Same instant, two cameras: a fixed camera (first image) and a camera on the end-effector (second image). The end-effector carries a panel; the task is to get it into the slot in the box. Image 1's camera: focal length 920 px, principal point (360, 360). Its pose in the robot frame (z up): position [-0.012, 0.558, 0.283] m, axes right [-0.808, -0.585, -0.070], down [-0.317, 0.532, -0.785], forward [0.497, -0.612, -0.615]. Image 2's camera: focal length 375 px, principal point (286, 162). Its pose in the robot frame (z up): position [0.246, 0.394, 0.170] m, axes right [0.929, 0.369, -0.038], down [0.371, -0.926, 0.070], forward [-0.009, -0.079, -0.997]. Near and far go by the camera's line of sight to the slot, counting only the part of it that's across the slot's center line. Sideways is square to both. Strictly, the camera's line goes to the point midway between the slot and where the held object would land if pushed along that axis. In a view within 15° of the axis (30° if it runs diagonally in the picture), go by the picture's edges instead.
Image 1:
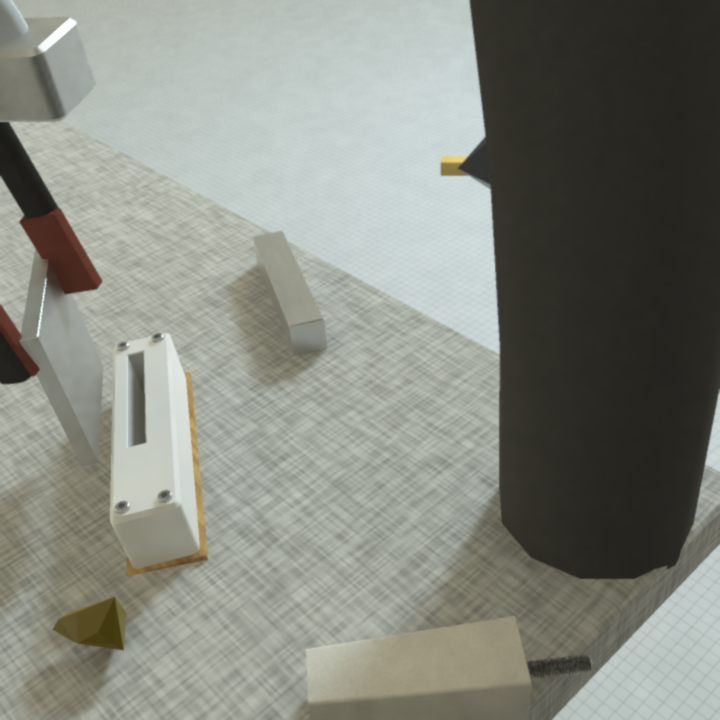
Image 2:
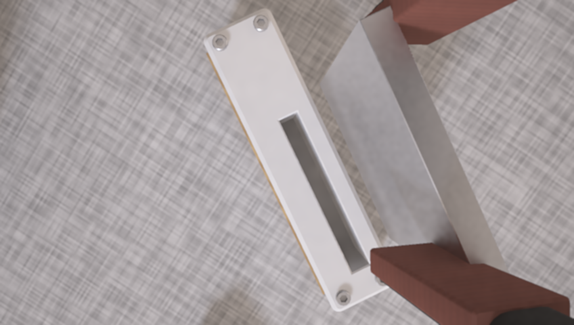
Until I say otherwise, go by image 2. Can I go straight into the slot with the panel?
Not yet. Shift the panel 1.41 cm left and 1.33 cm down in the image. Then slide it straight in.
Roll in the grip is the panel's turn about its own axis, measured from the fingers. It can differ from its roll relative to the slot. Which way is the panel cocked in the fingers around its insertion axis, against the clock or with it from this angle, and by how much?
Against the clock, 23°
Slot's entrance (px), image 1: (136, 395)
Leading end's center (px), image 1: (93, 413)
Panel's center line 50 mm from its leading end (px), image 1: (51, 322)
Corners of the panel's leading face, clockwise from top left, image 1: (88, 370), (103, 366), (98, 462), (82, 466)
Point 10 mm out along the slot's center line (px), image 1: (128, 378)
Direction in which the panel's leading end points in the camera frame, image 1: [0.15, 0.76, 0.64]
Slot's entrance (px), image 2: (324, 193)
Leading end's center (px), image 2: (362, 157)
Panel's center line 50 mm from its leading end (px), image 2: (411, 158)
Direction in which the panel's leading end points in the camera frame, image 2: [-0.03, -0.02, 1.00]
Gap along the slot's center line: 0.07 cm
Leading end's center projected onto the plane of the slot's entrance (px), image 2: (362, 157)
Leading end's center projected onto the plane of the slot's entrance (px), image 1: (94, 414)
